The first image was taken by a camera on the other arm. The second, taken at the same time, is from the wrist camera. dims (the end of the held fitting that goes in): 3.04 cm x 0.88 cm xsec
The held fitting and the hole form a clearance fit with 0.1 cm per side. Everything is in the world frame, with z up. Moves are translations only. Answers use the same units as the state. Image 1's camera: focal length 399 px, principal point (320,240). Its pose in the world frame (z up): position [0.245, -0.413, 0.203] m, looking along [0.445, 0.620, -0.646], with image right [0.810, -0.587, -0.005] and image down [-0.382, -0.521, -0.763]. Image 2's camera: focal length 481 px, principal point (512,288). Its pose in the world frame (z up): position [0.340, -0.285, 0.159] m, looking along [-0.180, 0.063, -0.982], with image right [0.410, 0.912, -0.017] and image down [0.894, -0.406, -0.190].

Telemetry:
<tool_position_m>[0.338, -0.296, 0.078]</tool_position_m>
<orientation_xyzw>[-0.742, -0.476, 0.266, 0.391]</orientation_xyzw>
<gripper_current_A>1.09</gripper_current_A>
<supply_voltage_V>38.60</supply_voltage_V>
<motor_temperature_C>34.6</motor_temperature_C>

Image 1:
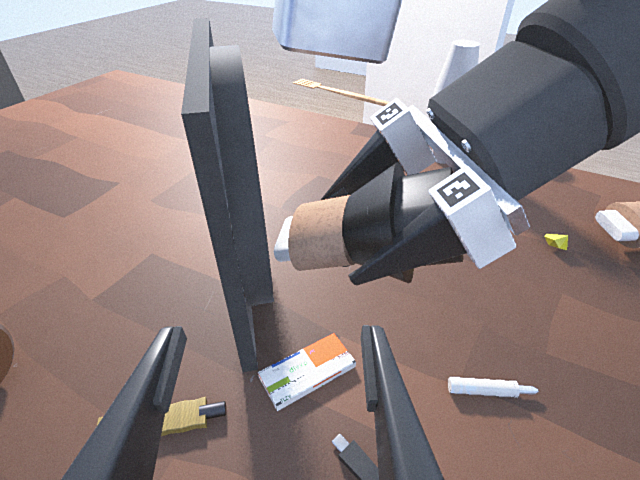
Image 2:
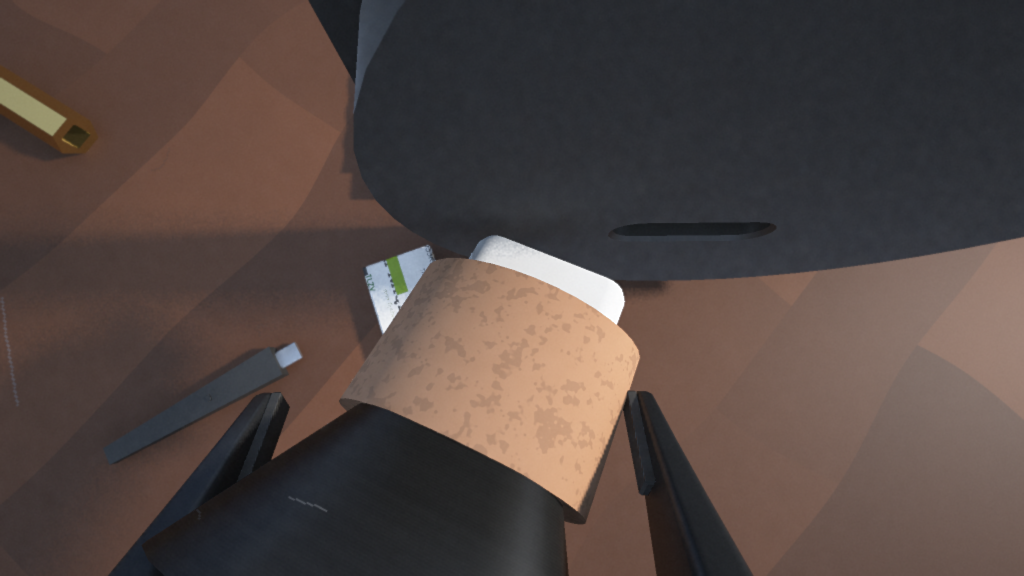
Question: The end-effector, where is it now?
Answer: [0.338, -0.296, 0.078]
